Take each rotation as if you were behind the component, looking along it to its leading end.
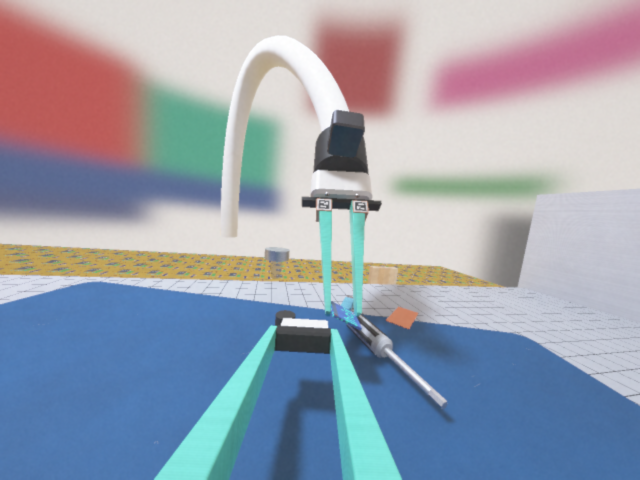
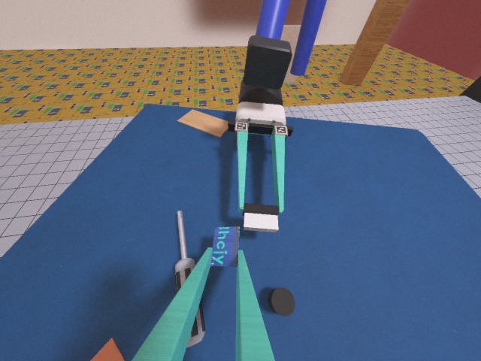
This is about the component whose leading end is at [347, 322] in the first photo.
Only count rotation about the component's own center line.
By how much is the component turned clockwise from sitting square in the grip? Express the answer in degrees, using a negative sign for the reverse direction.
-24
